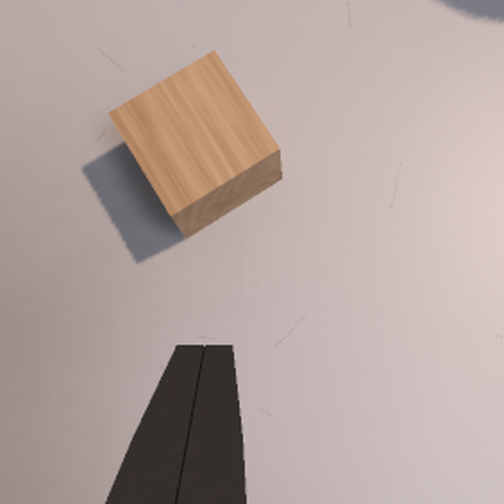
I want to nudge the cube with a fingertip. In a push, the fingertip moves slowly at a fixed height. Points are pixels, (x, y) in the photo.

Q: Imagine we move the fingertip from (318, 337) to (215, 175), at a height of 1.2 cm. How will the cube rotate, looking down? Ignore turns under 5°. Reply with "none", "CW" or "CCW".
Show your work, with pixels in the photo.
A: In the photo, it goes mostly up.
The center of mass is at (200, 147). Projected to the push's height, it's at (201, 152).
The push's line passes through the center of mass.
Pushing up, through the center of mass, slides it with almost no turn.
Answer: none
